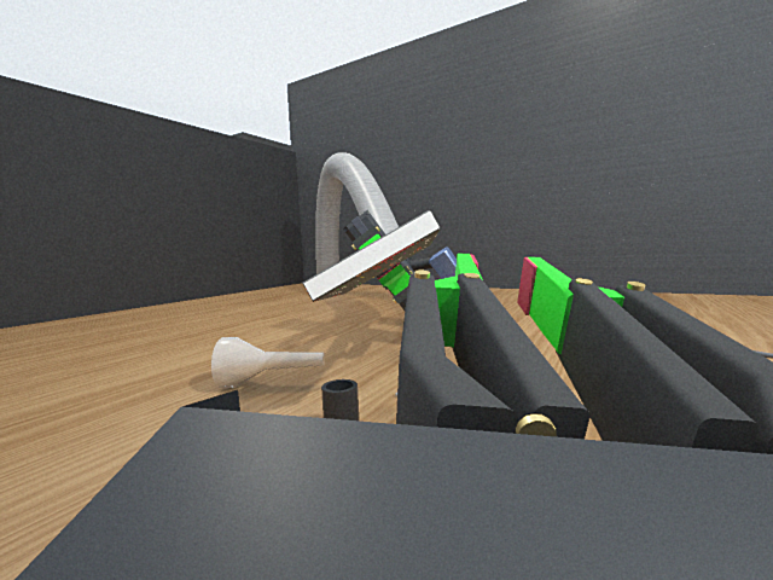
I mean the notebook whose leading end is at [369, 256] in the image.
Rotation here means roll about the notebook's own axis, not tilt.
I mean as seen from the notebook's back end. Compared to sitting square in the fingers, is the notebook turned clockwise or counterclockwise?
Counterclockwise
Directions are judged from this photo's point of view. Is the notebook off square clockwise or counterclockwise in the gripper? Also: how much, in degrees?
Clockwise, 8°
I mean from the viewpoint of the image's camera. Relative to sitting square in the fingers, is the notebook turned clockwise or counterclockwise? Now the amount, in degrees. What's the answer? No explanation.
Clockwise, 8°
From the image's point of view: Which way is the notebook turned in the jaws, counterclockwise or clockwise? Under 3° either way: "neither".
Clockwise
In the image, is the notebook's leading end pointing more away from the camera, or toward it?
Toward
